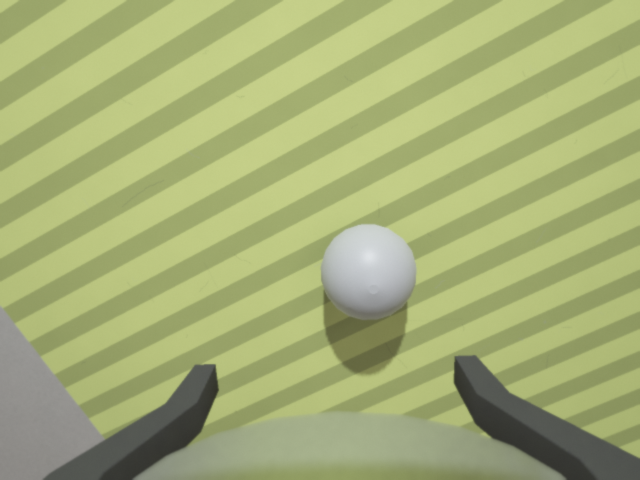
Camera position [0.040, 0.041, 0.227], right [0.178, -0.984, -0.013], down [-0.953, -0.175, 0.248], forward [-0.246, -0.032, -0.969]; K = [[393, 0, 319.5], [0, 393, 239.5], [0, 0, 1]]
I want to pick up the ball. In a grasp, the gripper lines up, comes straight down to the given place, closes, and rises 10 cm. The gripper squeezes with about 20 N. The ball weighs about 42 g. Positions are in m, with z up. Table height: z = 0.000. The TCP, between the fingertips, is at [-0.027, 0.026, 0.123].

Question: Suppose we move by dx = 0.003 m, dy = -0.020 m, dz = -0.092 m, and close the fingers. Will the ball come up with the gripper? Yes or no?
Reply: Yes

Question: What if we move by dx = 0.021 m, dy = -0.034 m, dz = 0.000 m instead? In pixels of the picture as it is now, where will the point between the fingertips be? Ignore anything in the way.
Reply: [465, 330]

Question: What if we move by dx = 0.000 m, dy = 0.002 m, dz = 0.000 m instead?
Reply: [326, 372]

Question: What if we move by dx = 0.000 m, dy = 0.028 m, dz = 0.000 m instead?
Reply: [242, 358]

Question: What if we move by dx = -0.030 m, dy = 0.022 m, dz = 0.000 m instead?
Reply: [250, 444]
